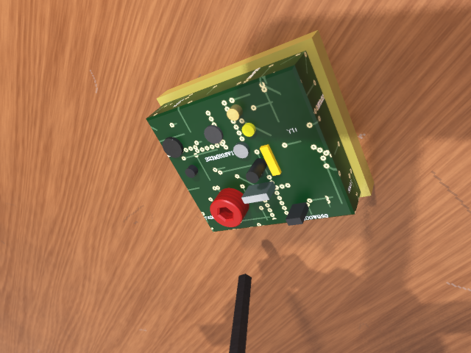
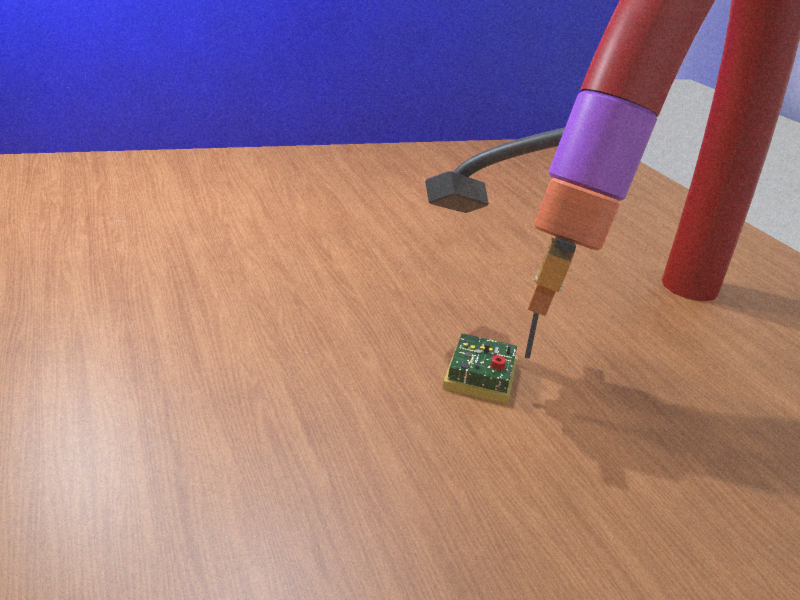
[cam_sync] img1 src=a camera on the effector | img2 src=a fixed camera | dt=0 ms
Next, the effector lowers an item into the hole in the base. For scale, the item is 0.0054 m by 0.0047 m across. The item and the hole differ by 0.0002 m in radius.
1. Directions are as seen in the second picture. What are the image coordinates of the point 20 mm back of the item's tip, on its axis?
[531, 335]
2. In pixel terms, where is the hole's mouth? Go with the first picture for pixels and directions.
[225, 214]
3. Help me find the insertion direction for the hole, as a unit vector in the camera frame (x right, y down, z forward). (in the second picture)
[-0.10, 0.86, 0.50]
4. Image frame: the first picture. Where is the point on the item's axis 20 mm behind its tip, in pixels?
[240, 321]
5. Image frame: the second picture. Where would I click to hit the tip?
[527, 357]
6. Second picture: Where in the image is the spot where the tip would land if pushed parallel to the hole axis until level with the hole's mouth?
[525, 365]
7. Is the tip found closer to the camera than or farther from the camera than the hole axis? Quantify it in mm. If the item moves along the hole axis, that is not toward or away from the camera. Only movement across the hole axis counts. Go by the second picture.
0.1 mm closer
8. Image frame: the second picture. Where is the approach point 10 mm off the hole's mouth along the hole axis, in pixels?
[500, 349]
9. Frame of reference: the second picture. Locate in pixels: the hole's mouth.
[498, 359]
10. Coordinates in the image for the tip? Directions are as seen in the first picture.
[244, 278]
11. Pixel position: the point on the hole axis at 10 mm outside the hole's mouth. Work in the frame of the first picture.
[213, 232]
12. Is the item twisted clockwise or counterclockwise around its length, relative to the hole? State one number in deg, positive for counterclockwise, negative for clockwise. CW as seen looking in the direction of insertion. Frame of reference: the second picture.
0
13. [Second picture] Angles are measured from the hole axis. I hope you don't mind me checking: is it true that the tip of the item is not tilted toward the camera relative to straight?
No
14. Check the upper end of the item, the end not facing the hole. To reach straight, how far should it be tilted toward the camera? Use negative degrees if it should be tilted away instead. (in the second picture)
20°
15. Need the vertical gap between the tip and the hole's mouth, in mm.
8.0
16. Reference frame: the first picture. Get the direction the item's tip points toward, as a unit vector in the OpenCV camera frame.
[0.09, -0.44, 0.89]
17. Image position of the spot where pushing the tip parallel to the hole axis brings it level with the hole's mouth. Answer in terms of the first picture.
[252, 263]
